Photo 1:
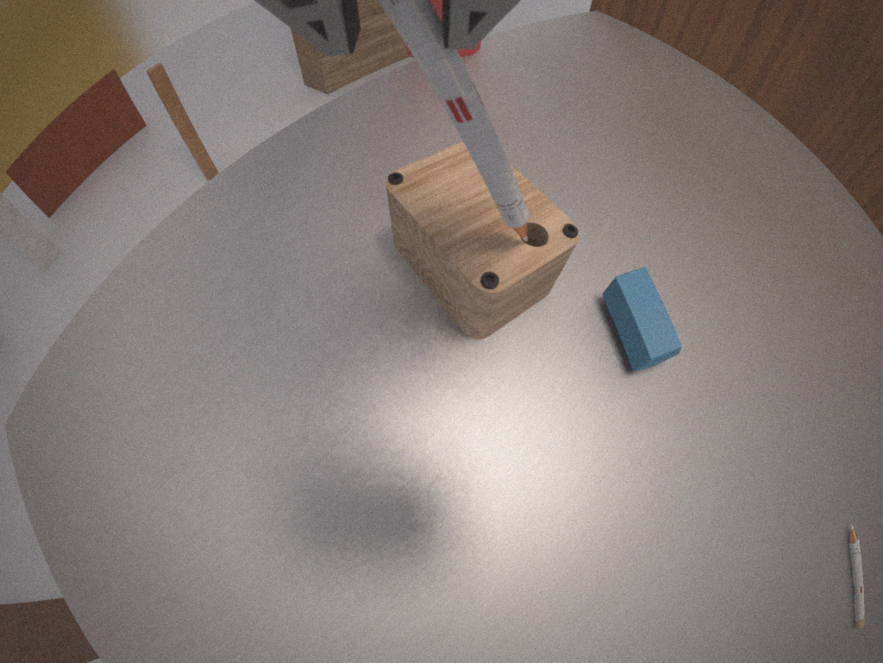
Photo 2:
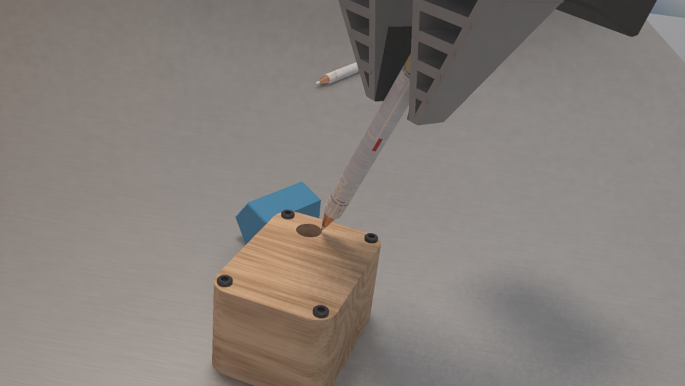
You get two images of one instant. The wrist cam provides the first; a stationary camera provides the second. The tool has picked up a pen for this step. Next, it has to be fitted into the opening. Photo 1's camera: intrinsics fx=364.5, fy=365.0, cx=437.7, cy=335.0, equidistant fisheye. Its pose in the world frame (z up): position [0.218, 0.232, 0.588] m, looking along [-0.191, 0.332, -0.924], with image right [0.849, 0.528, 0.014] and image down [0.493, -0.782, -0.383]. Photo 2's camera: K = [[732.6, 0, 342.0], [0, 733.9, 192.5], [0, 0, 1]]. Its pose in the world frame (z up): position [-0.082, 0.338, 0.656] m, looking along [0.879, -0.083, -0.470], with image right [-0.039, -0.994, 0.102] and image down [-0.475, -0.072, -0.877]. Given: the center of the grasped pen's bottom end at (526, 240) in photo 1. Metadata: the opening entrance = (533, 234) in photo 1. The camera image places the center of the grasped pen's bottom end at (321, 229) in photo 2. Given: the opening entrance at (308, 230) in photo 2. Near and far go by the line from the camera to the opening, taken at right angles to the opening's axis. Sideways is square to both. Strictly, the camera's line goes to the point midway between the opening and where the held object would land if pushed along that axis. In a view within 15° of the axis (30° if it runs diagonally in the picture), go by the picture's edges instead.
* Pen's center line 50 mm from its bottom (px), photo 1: (481, 140)
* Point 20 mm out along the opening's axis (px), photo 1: (547, 198)
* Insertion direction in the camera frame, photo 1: [-0.01, 0.38, 0.92]
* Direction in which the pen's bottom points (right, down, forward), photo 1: [0.42, 0.32, 0.85]
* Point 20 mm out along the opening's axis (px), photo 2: (312, 191)
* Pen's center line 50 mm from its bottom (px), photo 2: (363, 159)
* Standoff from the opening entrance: 2 mm
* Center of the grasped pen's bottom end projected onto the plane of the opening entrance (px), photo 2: (321, 232)
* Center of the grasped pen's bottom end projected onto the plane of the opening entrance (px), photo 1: (525, 242)

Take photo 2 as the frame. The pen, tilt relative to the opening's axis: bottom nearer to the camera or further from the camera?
Further

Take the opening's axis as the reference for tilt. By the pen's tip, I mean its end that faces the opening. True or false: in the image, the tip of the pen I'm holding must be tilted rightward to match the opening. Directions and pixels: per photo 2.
True

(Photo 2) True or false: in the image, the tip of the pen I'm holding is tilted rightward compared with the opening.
False

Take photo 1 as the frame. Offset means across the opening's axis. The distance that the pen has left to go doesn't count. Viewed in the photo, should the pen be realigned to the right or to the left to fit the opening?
Right

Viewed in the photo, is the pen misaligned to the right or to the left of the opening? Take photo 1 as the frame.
Left
